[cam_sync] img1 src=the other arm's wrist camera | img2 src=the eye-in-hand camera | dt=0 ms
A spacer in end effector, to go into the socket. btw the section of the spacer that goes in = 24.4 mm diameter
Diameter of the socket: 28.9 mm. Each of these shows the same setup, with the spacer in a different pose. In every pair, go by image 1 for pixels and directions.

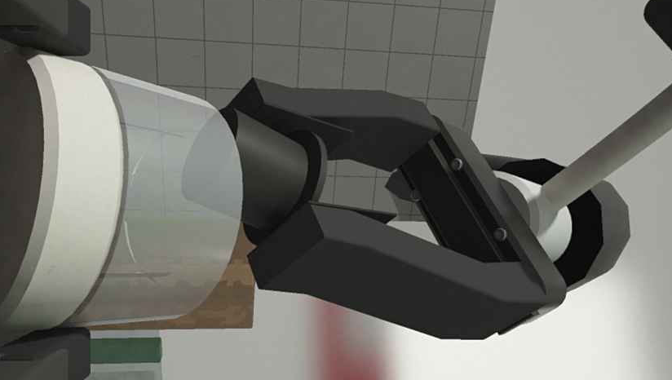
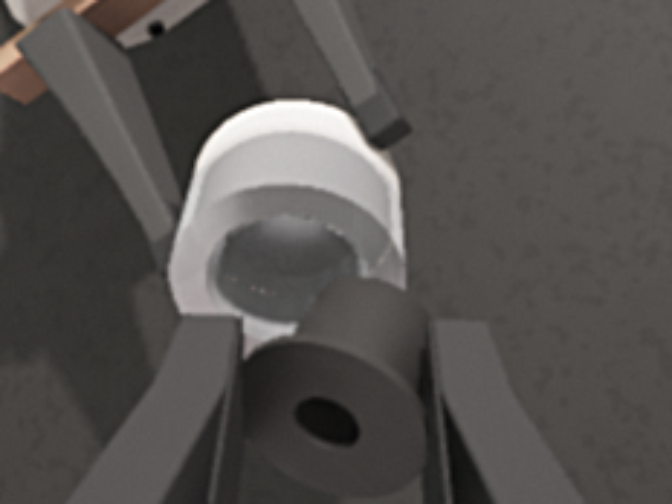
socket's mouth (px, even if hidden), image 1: (168, 205)
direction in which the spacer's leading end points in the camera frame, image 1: [-0.72, -0.37, -0.58]

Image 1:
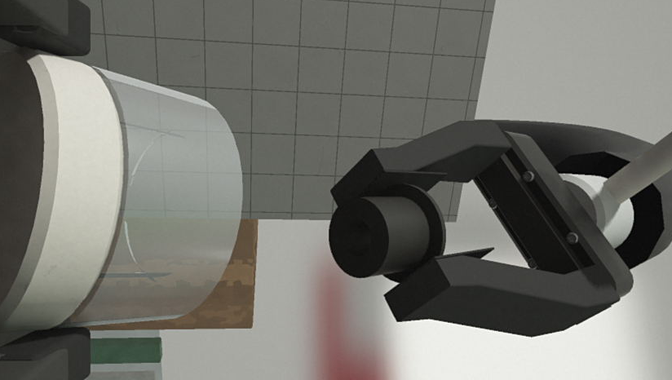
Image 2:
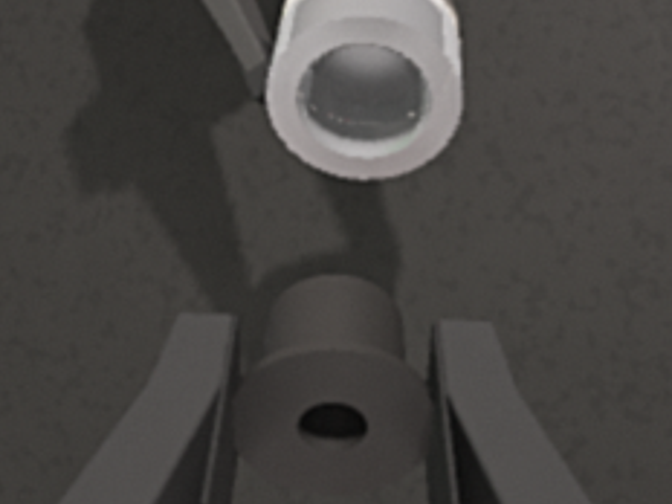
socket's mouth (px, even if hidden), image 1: (168, 205)
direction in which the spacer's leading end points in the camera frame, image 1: [-0.68, -0.01, -0.73]

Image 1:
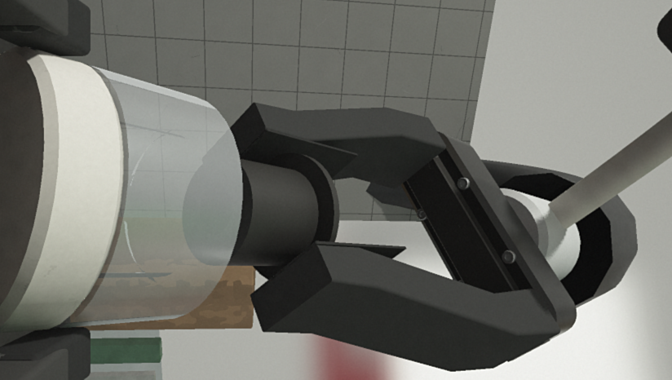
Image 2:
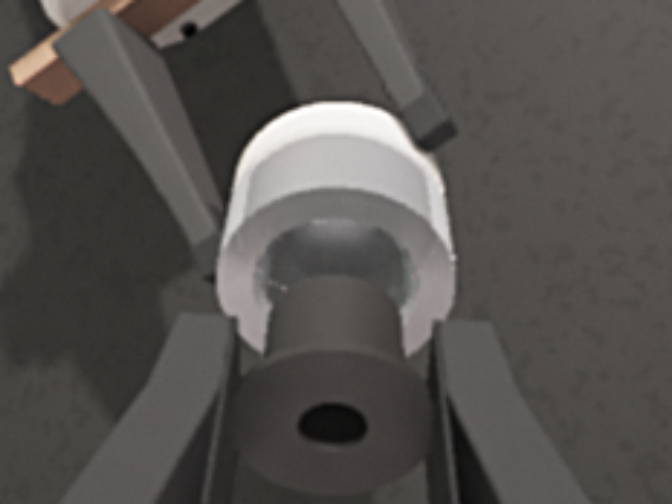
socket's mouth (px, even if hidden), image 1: (168, 205)
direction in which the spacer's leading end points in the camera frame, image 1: [-0.62, -0.12, -0.77]

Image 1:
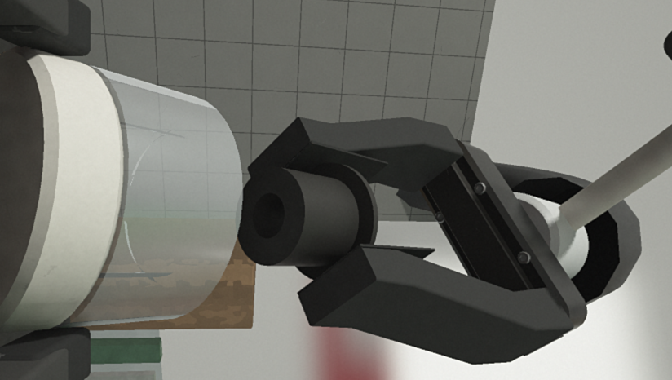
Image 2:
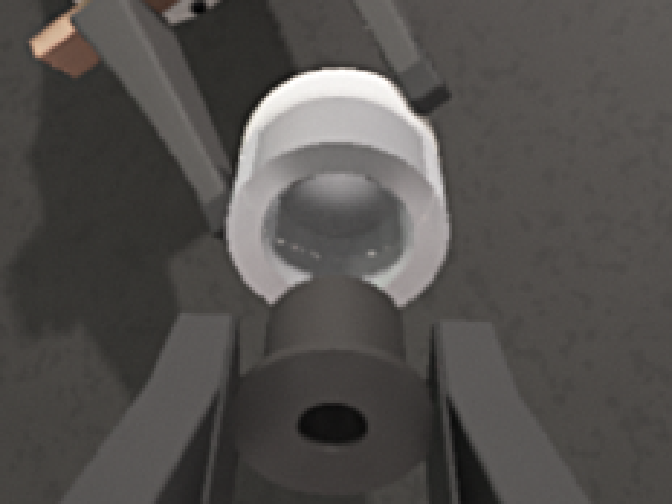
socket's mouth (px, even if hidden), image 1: (168, 205)
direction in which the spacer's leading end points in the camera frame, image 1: [-0.62, -0.12, -0.77]

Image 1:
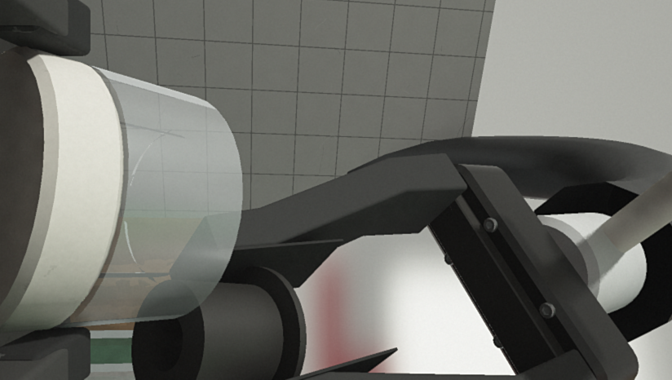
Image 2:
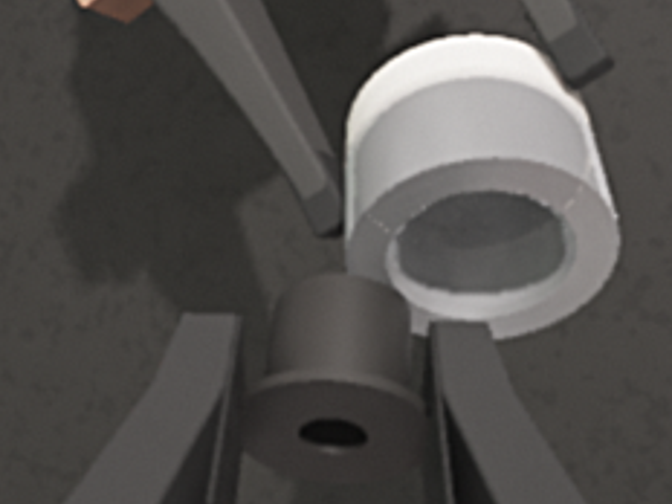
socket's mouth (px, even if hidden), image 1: (168, 205)
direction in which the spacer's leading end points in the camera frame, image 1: [-0.62, -0.19, -0.76]
